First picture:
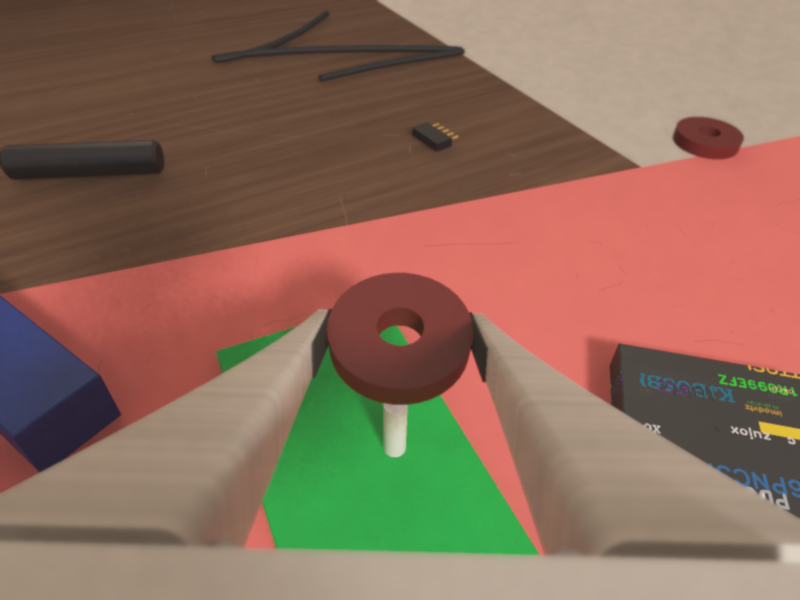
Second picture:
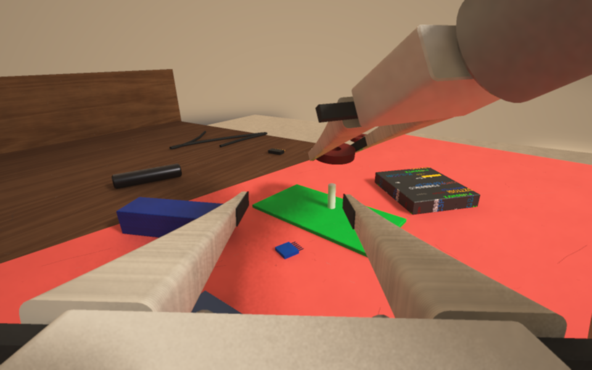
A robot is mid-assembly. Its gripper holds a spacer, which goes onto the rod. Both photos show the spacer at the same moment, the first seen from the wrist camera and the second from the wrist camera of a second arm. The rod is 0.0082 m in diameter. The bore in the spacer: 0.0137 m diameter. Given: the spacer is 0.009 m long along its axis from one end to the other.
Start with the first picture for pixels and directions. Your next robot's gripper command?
Swing the spacer's back end 6° away from the viewer, pivoting on its leading end. Then guide it straight on.
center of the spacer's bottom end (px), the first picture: [399, 343]
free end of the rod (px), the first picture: [395, 404]
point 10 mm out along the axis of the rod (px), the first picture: [395, 386]
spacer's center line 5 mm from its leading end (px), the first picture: [400, 333]
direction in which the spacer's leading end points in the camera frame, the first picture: [-0.03, 0.65, 0.76]
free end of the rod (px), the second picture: [331, 184]
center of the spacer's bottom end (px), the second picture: [333, 156]
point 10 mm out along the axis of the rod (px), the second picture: [332, 175]
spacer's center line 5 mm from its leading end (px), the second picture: [334, 151]
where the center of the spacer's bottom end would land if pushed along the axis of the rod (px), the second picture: [332, 184]
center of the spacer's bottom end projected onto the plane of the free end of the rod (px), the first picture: [398, 405]
